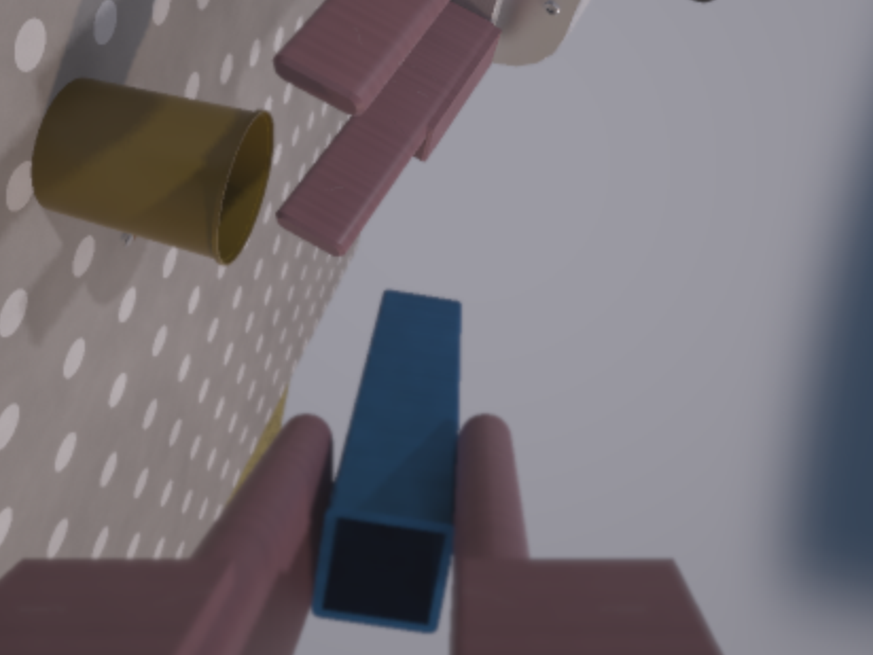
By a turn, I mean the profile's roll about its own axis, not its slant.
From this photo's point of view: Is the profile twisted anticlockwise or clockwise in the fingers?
clockwise
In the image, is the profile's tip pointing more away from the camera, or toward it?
away
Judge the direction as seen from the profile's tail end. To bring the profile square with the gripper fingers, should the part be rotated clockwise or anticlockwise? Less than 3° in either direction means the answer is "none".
anticlockwise
